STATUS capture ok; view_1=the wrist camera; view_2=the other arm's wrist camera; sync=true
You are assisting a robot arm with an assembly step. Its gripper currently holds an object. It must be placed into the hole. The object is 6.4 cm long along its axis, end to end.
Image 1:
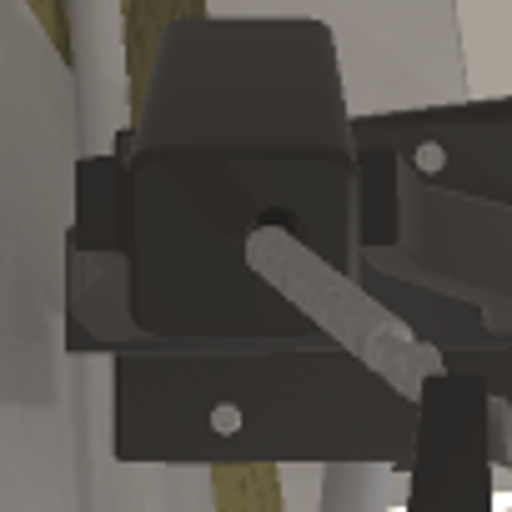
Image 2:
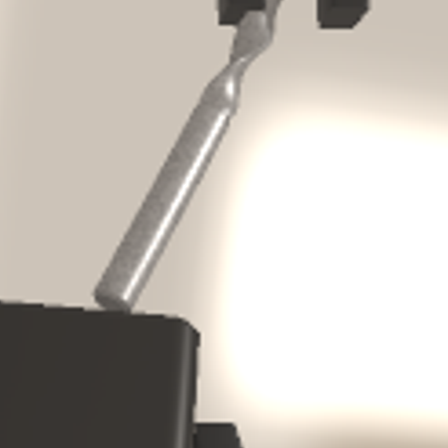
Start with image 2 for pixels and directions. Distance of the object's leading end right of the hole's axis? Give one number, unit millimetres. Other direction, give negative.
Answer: -1.1

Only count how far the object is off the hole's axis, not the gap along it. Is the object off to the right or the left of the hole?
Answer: It's off to the left.

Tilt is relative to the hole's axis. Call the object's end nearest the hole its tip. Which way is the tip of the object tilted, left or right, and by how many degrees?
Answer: Left, 22 degrees

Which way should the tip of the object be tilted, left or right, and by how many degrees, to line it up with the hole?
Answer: Right, 22 degrees

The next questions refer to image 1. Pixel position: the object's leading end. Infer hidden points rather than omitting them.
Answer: (265, 247)

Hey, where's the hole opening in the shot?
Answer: (276, 231)

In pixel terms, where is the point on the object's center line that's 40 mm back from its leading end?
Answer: (451, 396)

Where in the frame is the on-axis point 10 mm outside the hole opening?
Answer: (277, 264)

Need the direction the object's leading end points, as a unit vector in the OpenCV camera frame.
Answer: [-0.44, -0.23, 0.87]

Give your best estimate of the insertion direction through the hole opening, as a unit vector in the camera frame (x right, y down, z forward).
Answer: [-0.08, -0.24, 0.97]

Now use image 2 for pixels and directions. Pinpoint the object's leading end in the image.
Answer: (110, 305)

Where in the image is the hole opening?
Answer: (116, 350)

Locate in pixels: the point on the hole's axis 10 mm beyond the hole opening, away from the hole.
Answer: (123, 270)

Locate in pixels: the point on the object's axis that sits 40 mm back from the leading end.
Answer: (245, 51)

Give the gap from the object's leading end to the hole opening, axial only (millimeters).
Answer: 5.6 mm

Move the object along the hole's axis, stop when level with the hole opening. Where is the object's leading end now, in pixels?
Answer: (106, 350)

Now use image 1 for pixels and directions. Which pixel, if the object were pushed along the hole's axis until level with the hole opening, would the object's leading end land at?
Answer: (265, 229)
